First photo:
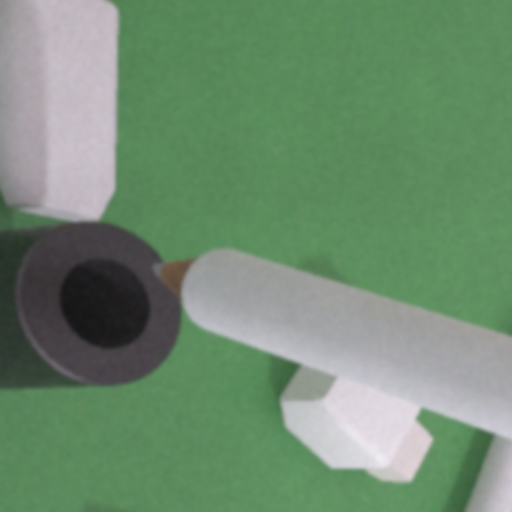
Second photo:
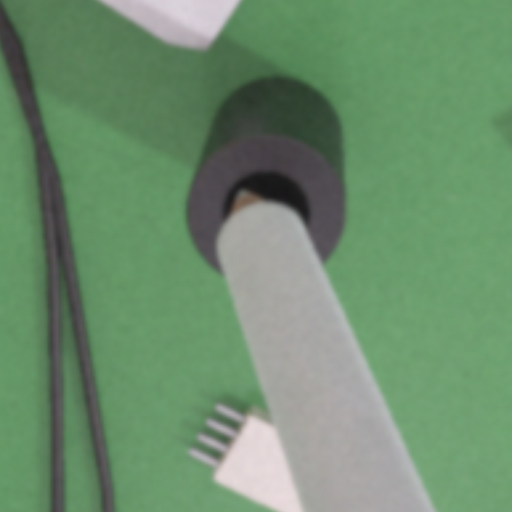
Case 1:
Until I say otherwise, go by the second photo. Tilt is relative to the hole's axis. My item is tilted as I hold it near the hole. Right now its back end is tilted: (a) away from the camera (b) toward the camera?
a

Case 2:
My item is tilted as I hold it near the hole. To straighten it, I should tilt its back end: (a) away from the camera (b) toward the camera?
b

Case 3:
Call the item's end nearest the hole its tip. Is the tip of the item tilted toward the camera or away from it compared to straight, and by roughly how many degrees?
Toward the camera, 7°

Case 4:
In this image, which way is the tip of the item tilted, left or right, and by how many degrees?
Left, 15 degrees

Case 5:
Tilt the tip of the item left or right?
Right

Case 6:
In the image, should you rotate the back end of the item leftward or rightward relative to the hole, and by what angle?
Leftward, 15°

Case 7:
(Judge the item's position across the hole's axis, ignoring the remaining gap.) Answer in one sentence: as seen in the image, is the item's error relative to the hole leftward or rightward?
Its error is leftward.

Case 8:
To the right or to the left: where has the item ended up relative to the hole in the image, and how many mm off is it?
To the left, 3.9 mm

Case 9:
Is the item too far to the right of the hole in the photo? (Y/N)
N

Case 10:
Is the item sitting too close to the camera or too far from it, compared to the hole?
Too close

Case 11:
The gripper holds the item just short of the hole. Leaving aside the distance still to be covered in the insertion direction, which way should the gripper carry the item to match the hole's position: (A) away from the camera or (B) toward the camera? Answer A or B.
A

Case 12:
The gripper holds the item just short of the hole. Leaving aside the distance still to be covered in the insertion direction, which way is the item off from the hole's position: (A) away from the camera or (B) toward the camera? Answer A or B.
B
